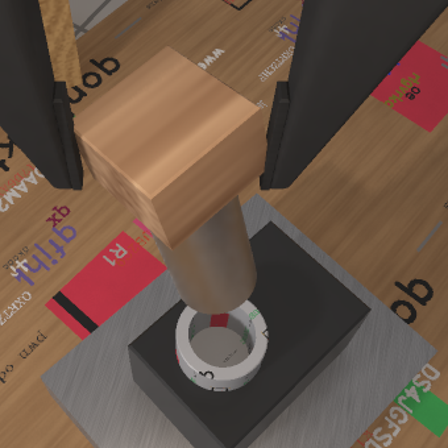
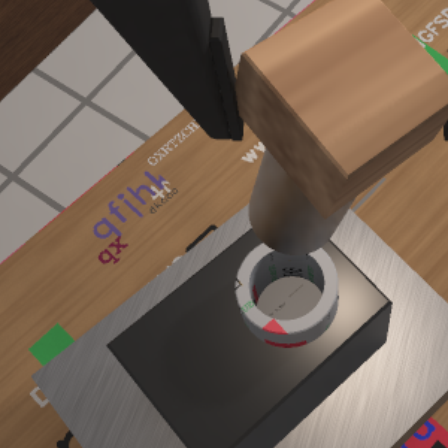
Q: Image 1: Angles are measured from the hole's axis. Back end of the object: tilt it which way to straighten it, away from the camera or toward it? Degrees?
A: Toward the camera, 2°
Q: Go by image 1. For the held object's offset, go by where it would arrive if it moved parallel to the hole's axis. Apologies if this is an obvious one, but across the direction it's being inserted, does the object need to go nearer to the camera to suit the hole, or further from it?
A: further
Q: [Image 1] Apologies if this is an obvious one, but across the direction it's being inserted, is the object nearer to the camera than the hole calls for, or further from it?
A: nearer
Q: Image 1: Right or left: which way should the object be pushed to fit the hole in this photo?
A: It should be pushed to the right.
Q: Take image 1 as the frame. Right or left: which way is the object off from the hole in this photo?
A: It's off to the left.
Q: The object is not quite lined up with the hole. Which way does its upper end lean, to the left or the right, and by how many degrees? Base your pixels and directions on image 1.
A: To the left, 13°
